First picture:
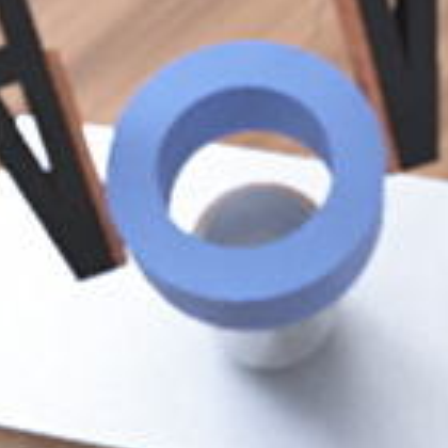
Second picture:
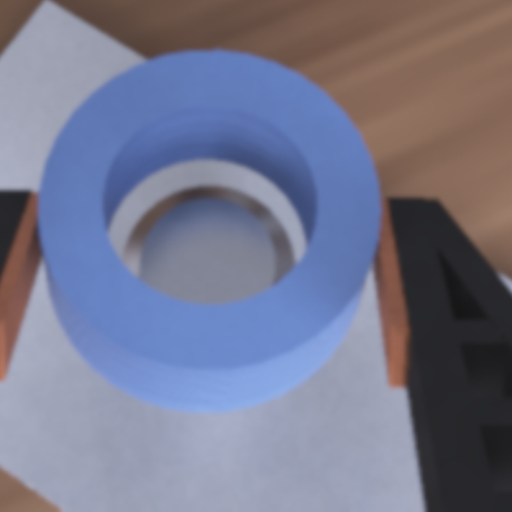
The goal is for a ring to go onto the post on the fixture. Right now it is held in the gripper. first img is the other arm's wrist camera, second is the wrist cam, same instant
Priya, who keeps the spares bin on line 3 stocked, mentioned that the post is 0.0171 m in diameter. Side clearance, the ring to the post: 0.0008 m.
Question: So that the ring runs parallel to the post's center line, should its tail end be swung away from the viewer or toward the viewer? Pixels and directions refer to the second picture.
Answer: Toward

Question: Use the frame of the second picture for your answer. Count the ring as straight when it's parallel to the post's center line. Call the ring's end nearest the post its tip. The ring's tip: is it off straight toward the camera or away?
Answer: Toward, by 5.3°.

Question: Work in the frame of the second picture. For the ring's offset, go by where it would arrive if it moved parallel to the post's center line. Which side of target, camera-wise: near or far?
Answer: Near.

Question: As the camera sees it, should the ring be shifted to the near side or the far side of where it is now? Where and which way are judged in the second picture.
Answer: the far side

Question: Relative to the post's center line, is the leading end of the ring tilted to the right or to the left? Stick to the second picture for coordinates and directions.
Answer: Left

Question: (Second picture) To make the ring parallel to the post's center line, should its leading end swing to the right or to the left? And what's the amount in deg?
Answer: Right, 3.3 degrees
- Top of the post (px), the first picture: (259, 236)
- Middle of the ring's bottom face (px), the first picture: (253, 205)
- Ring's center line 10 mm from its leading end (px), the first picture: (245, 170)
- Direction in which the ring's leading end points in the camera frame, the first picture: [0.00, 0.26, 0.96]
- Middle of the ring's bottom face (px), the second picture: (206, 252)
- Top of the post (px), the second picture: (207, 263)
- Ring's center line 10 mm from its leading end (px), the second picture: (210, 208)
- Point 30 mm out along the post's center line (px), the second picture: (200, 156)
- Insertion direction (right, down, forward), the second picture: [-0.02, 0.49, 0.87]
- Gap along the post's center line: 6.3 mm
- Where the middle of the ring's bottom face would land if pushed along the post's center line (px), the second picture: (207, 271)
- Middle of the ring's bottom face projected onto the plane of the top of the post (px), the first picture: (257, 231)
